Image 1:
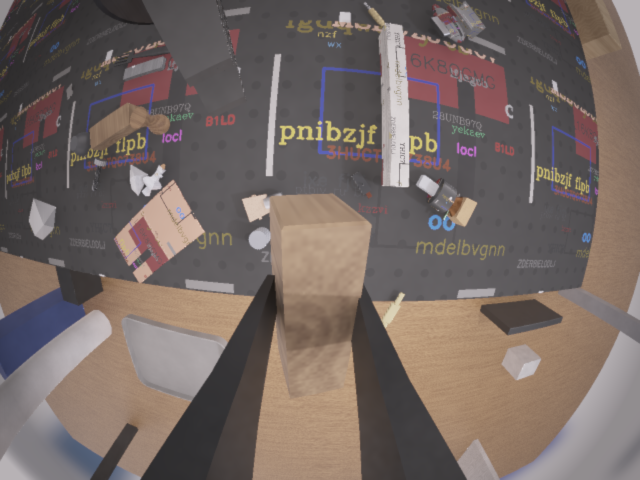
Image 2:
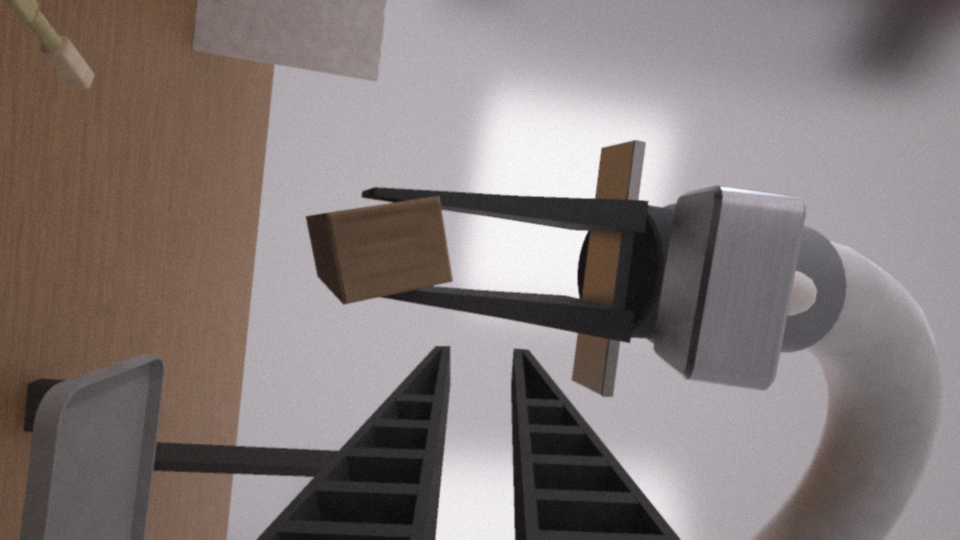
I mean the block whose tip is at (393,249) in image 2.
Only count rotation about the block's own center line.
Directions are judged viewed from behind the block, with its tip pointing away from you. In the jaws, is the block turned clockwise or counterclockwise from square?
Clockwise

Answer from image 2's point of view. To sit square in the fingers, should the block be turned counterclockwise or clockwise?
Clockwise

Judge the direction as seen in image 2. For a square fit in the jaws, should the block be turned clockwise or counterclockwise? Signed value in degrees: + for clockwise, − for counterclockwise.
16

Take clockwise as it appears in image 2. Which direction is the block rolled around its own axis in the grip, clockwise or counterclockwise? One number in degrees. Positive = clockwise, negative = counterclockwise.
-16
